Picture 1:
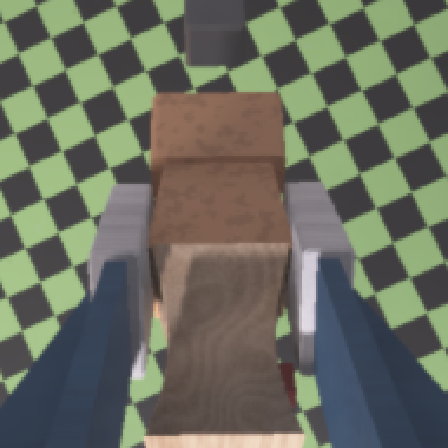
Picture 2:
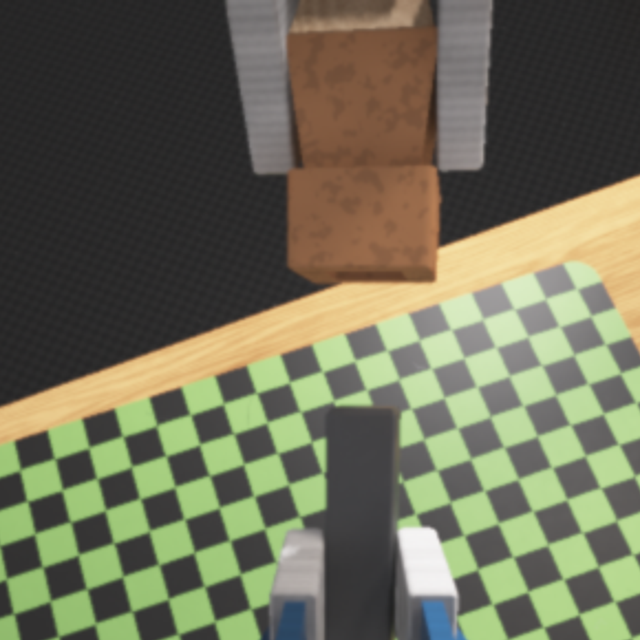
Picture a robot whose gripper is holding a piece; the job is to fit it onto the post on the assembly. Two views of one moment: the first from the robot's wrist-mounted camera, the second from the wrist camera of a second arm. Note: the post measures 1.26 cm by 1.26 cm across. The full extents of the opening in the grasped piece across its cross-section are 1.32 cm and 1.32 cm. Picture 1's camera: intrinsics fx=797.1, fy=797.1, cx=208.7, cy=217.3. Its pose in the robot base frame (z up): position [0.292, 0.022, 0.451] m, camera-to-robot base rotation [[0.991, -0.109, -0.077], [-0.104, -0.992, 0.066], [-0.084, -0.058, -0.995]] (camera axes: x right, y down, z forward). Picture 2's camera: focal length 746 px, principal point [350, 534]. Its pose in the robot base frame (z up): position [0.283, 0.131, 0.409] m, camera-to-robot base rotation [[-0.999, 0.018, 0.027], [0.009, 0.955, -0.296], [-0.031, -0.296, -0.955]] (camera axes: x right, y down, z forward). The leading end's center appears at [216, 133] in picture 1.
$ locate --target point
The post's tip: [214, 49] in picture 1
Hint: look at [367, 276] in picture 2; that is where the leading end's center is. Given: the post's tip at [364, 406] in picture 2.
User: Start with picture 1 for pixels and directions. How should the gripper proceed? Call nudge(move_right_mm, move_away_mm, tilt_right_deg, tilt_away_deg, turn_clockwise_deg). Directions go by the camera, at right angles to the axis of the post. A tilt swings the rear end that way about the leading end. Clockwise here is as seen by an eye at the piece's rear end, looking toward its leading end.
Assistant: nudge(0.0, 0.0, 0, 0, 0)
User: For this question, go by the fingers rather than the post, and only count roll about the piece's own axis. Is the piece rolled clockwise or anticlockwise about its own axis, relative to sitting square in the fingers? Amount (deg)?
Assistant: 0.0°
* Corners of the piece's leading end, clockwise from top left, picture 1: [151, 92], [281, 90], [273, 168], [159, 170]
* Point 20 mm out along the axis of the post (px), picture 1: [216, 122]
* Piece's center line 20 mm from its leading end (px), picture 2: [369, 152]
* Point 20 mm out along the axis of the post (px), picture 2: [366, 292]
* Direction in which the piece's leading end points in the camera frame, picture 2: [-0.01, 0.98, 0.22]
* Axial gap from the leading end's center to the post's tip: 22.8 mm
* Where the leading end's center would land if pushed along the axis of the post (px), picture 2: [364, 406]
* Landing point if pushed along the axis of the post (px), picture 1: [214, 49]
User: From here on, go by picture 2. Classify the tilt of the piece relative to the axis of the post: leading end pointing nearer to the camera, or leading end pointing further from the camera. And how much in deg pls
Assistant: 0.0°
